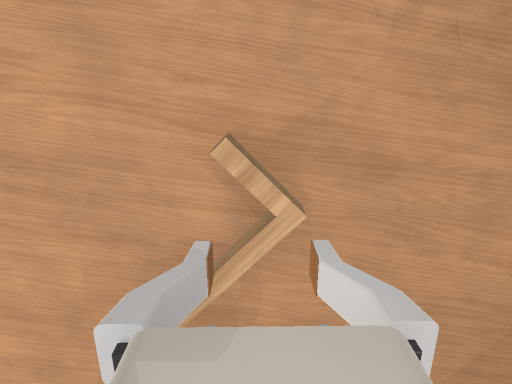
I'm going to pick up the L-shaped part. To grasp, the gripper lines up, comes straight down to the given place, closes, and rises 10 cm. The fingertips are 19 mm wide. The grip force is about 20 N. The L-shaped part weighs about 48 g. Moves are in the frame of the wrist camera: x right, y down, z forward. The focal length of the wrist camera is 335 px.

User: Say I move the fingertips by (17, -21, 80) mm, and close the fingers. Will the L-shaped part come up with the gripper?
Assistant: Yes

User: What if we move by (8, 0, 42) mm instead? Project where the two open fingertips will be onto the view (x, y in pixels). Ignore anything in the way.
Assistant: (234, 245) and (312, 244)

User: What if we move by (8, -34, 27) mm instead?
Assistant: (232, 191) and (315, 190)

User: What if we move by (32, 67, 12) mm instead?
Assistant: (275, 376) and (365, 375)

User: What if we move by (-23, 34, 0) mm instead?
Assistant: (167, 326) and (264, 325)

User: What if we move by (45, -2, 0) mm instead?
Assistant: (302, 254) and (398, 253)

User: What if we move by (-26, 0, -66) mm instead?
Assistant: (103, 300) and (261, 298)

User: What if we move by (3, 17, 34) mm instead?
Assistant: (224, 274) and (305, 273)
